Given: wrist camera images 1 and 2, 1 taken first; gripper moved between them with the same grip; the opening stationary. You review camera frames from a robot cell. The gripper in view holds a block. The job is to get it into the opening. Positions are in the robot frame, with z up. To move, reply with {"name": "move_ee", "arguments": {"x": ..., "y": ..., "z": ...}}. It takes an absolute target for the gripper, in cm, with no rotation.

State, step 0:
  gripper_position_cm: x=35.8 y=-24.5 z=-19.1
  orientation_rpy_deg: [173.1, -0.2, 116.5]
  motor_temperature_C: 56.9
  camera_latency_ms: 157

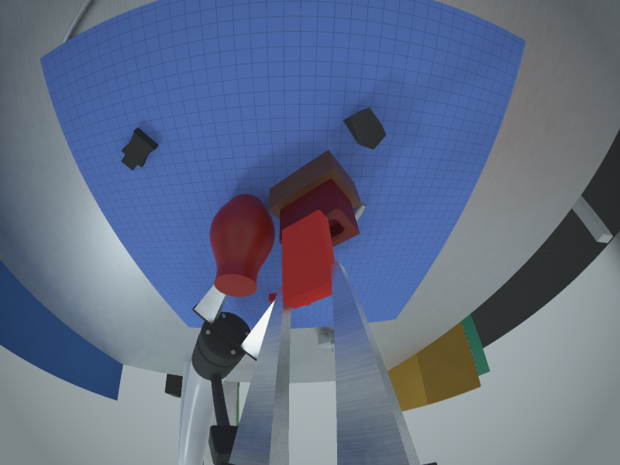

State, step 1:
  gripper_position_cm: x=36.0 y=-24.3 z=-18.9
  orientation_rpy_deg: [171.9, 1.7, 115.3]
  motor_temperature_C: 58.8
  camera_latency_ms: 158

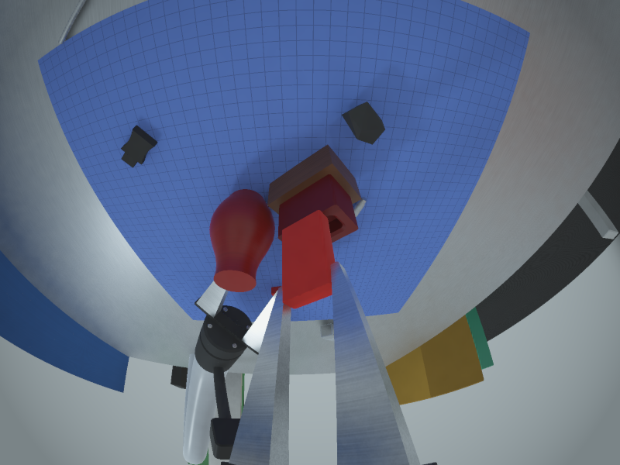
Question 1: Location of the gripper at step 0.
x=35.8 y=-24.5 z=-19.1
